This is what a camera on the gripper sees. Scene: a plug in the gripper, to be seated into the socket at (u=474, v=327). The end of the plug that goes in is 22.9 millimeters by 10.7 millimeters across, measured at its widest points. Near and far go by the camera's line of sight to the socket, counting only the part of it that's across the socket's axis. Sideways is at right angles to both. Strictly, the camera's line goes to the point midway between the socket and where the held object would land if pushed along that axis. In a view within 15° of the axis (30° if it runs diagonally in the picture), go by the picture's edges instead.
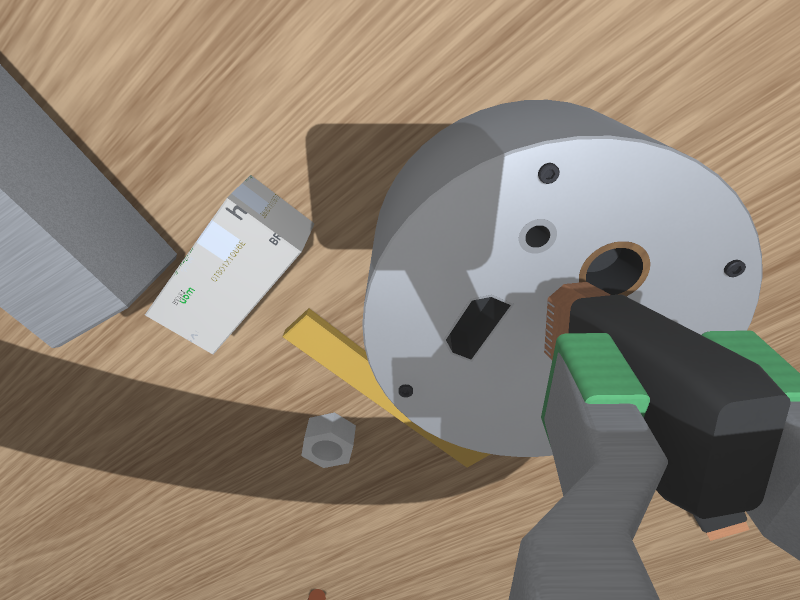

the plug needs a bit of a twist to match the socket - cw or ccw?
cw

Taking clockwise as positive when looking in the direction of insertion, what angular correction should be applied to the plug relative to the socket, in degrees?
27°

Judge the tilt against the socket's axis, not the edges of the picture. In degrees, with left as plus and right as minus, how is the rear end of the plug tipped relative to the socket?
-14°

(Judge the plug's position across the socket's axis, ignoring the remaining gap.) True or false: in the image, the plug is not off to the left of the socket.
True

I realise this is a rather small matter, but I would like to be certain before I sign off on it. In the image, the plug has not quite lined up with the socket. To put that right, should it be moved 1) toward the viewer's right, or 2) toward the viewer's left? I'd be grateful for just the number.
2

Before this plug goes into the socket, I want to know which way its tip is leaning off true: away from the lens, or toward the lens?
Away from the lens

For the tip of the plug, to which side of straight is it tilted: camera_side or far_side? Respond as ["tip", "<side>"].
["tip", "far_side"]

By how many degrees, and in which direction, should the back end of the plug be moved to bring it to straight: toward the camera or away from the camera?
9°, away from the camera
